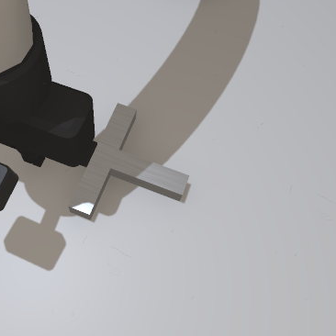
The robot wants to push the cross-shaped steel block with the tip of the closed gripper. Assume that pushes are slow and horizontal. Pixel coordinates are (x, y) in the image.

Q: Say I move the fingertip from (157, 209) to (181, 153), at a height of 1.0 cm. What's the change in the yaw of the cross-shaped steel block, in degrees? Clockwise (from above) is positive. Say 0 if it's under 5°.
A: -31

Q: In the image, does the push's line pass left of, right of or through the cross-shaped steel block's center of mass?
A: Right of it

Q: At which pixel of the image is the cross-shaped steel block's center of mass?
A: (104, 158)

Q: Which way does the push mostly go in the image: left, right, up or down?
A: up
